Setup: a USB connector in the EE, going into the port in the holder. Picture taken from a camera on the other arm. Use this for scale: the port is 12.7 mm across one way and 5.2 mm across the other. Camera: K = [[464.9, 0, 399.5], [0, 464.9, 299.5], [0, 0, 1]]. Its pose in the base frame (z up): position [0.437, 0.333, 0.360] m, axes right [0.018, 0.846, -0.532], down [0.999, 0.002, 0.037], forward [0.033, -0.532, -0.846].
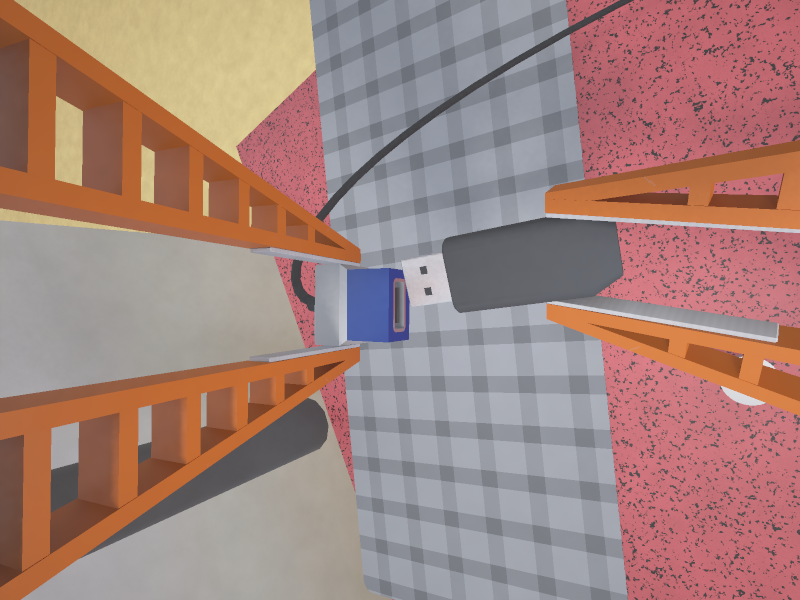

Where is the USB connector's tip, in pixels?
x=408, y=282
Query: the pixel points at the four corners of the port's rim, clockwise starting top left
x=394, y=281, x=404, y=282, x=403, y=328, x=394, y=329
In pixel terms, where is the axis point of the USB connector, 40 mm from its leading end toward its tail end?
x=575, y=255
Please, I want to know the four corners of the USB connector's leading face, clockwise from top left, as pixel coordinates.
x=399, y=260, x=407, y=257, x=417, y=303, x=410, y=307
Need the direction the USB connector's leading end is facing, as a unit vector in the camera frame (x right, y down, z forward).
[-0.88, 0.13, 0.46]
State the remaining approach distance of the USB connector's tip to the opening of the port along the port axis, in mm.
5.9 mm
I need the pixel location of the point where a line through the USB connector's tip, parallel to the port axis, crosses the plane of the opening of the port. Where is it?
x=388, y=282
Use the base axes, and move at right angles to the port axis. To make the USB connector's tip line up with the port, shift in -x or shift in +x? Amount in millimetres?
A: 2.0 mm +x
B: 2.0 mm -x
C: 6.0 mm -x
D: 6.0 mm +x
D
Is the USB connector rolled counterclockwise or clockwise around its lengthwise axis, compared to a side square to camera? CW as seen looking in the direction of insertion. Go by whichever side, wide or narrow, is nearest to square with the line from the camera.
counterclockwise
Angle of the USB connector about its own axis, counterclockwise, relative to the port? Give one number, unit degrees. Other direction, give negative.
14
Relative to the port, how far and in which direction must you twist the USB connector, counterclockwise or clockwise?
Twist it 14° clockwise.
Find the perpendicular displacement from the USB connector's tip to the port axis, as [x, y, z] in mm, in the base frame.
[6.0, -0.4, -5.6]
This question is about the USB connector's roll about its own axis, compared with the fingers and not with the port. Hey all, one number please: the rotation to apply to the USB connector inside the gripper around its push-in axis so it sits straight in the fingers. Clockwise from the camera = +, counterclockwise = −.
-16°
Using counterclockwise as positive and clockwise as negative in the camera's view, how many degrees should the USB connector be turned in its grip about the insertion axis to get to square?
+16°
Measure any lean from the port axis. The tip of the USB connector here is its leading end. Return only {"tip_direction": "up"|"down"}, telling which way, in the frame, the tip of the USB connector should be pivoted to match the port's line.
{"tip_direction": "up"}
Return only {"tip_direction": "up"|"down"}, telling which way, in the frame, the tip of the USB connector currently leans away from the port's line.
{"tip_direction": "down"}
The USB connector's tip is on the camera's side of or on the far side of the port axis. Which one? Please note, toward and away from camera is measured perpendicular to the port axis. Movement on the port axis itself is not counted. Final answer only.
camera's side
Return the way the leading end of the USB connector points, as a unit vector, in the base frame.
[0.13, -0.99, 0.08]
